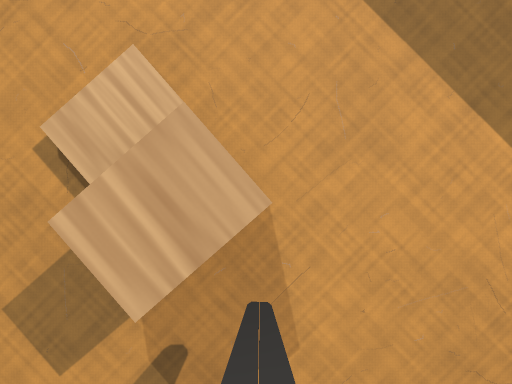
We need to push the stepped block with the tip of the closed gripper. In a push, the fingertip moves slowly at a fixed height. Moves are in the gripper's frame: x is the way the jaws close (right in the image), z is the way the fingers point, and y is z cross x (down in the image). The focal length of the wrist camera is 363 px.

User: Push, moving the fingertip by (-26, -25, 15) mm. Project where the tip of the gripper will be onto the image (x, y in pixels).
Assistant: (183, 218)

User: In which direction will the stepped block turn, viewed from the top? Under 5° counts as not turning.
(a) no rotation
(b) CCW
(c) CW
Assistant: a

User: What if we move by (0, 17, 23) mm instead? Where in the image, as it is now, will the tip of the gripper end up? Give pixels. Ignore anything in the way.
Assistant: (259, 293)

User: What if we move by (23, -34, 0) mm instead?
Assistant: (340, 223)
